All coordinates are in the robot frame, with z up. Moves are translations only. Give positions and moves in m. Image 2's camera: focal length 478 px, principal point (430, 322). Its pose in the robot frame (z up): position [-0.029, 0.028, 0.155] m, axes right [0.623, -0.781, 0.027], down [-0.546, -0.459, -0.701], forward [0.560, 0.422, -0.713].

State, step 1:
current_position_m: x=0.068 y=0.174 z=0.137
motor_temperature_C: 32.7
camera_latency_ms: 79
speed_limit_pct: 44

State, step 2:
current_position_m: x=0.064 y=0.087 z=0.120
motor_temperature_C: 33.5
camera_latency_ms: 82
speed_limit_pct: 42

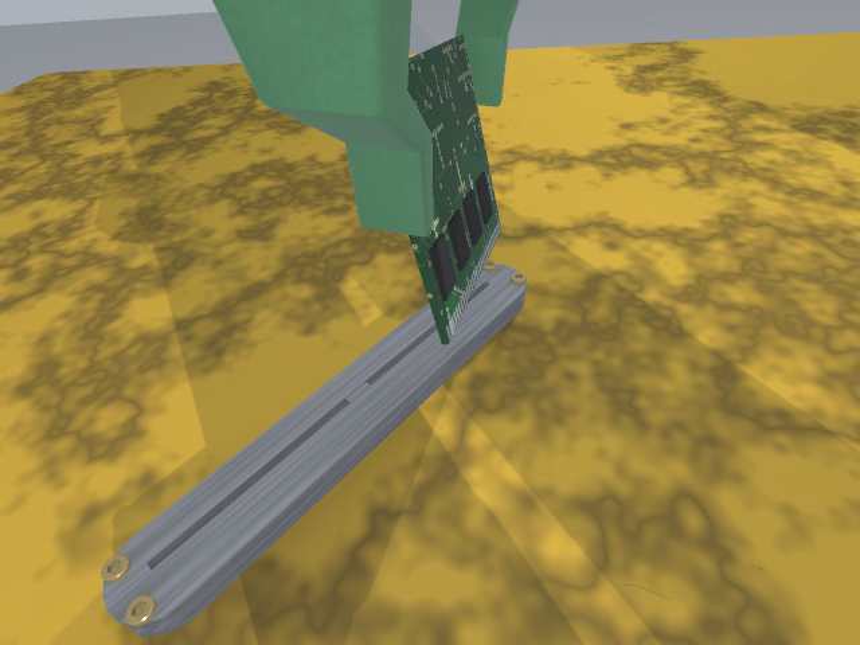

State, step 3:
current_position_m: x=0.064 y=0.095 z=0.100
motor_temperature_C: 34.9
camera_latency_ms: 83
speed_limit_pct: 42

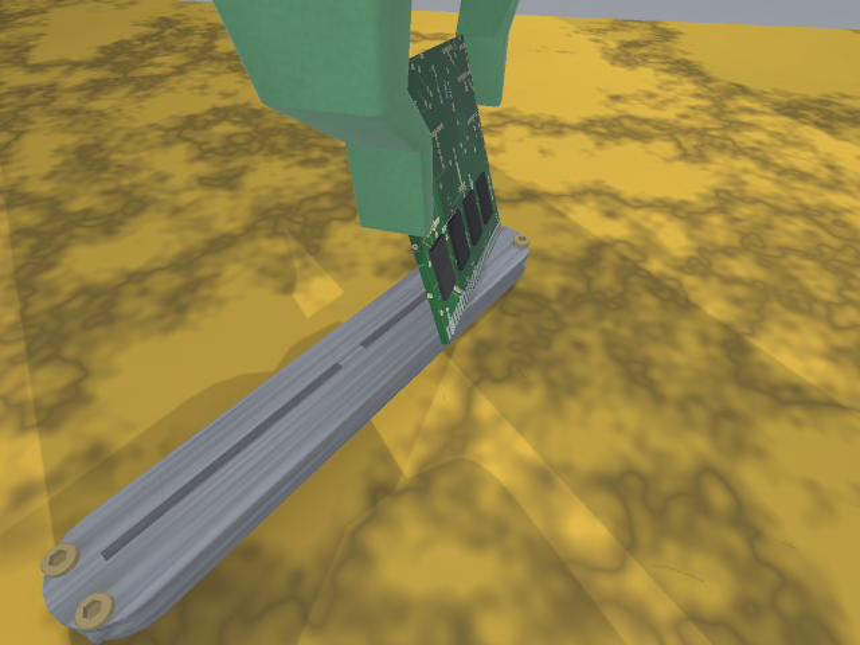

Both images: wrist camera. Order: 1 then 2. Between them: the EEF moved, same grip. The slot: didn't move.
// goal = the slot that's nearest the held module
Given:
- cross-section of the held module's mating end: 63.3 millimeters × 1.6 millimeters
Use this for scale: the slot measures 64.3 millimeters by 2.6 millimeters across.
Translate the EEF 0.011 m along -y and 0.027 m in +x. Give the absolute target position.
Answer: x=0.091 y=0.084 z=0.100
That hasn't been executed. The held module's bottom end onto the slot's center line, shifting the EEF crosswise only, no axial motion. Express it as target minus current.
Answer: x=0.000 y=0.016 z=0.000
